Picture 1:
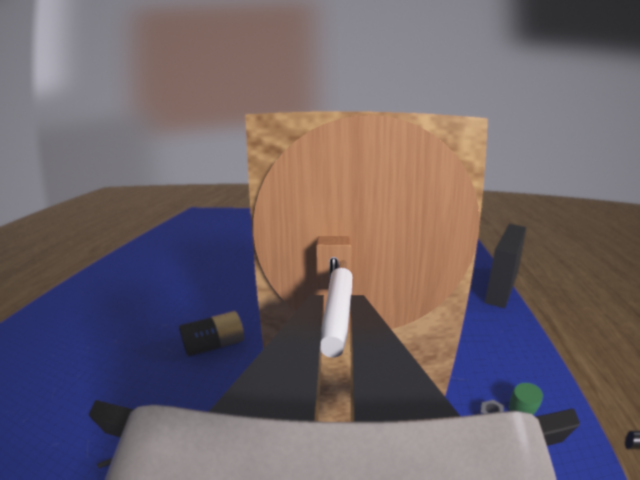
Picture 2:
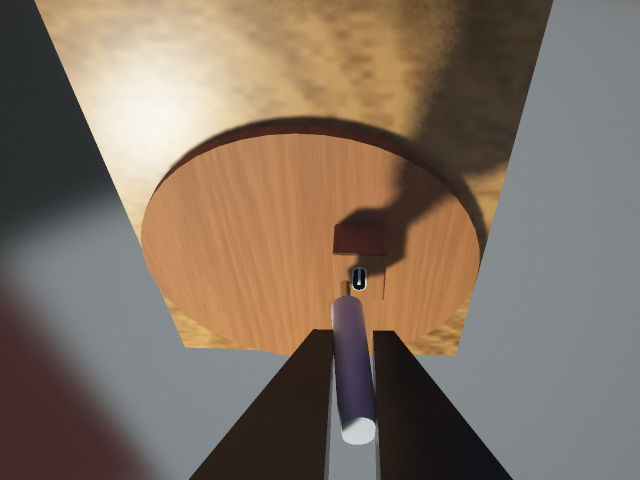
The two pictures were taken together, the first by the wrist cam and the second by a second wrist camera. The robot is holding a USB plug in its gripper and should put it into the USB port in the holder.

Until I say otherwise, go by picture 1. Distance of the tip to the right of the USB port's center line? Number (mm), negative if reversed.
3.7

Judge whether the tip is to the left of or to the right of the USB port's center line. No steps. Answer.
Right

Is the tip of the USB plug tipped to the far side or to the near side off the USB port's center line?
Near side

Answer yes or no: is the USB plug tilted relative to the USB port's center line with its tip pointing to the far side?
No

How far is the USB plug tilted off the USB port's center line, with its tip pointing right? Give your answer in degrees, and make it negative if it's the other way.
6
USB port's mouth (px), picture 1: (333, 268)
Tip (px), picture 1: (343, 268)
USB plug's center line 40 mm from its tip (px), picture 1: (332, 345)
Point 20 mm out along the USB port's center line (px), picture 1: (333, 292)
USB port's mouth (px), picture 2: (359, 279)
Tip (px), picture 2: (345, 291)
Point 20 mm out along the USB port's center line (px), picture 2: (358, 345)
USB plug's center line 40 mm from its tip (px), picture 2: (358, 427)
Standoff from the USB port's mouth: 3.2 mm
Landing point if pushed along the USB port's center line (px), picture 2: (345, 281)
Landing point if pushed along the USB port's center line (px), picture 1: (342, 265)
